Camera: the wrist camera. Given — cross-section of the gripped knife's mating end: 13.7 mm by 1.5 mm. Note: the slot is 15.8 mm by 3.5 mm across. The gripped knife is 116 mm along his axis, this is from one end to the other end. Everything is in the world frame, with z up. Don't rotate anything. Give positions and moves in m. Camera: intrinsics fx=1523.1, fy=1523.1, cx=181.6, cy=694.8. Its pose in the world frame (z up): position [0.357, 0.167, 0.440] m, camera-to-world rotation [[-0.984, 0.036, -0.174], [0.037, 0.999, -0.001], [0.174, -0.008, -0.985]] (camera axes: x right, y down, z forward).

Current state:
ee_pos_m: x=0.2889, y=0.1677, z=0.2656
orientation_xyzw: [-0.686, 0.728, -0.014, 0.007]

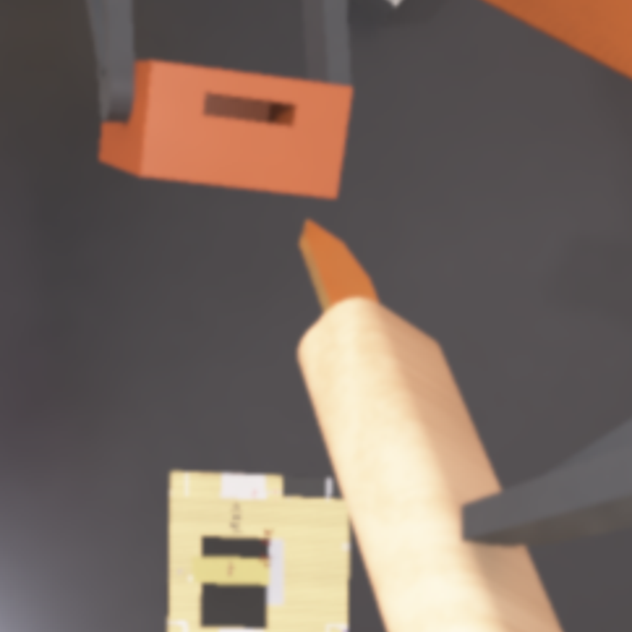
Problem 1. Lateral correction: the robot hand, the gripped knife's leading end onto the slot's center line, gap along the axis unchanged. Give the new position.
x=0.2963, y=0.1516, z=0.2723
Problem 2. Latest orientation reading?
[-0.686, 0.728, -0.014, 0.007]
